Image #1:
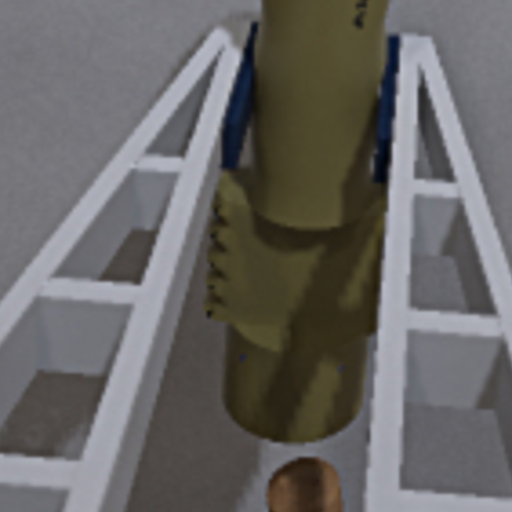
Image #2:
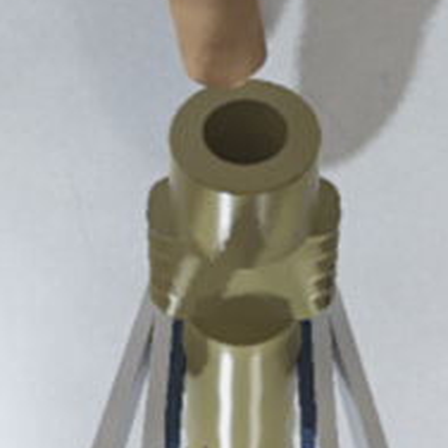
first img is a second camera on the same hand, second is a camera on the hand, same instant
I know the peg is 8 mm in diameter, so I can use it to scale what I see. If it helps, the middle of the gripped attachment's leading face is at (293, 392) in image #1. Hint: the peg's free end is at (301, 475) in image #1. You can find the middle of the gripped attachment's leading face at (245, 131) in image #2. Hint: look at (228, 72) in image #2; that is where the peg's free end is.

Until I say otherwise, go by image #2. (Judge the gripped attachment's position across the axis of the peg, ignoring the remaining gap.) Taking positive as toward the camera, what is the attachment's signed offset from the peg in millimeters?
-2.0 mm
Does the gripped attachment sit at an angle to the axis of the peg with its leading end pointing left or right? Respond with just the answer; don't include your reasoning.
Right
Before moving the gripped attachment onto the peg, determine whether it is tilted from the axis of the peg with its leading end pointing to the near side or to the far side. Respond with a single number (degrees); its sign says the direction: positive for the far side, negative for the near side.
-6.3
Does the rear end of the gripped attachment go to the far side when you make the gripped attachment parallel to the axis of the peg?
No
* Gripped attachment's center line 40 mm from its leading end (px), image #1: (321, 47)
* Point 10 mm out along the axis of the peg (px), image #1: (290, 399)
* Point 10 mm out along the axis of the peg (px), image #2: (246, 153)
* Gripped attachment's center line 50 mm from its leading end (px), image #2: (240, 428)
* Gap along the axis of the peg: 9.0 mm
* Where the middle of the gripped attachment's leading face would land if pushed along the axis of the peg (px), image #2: (230, 58)
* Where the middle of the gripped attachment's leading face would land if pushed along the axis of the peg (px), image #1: (302, 459)
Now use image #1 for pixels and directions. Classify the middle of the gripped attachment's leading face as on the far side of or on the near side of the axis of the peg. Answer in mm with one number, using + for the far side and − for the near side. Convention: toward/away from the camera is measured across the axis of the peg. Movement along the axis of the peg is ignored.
2.0
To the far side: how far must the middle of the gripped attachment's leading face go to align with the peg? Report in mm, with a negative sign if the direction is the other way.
-2.0
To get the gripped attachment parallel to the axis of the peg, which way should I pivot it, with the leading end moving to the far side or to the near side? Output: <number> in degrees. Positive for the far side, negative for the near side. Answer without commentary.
2.3
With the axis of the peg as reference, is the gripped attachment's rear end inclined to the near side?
No
